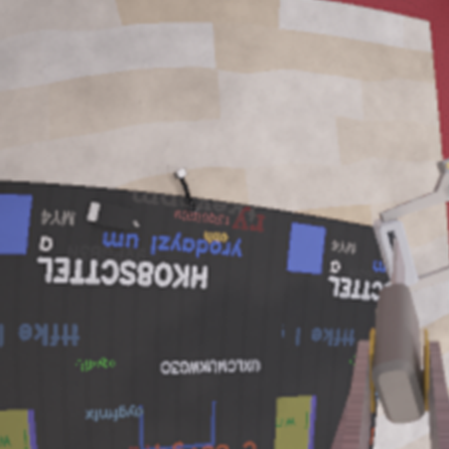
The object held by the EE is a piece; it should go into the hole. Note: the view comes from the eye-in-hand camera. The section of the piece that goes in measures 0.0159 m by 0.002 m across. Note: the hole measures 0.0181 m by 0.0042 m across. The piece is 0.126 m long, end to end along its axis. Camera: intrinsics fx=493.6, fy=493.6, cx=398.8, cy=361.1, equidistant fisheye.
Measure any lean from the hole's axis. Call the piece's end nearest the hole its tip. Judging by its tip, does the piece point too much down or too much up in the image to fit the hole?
up
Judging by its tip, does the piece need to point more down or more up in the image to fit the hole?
down
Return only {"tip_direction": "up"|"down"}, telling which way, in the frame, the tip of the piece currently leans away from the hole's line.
{"tip_direction": "up"}
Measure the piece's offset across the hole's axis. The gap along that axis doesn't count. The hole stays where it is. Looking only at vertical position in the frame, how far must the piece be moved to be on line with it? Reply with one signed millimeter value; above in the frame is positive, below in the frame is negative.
-2.9 mm
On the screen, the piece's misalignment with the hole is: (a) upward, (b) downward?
(a) upward
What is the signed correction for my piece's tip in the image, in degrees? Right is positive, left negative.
-6°
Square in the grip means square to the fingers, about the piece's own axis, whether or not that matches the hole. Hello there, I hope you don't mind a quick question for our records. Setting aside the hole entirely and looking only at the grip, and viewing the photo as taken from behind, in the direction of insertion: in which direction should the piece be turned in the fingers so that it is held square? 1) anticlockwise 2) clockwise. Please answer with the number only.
2
